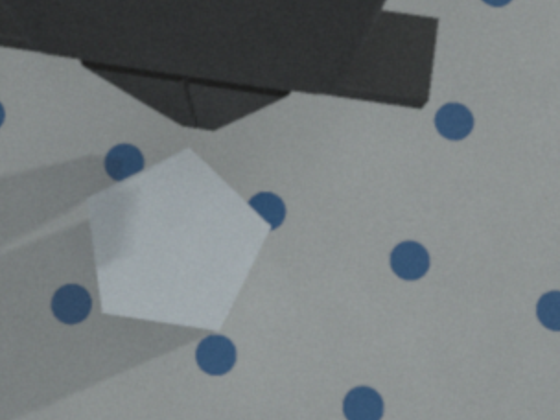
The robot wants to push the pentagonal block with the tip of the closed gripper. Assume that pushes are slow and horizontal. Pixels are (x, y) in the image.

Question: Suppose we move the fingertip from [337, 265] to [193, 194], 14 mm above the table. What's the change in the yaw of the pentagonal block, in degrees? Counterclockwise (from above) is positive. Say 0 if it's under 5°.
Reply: 51
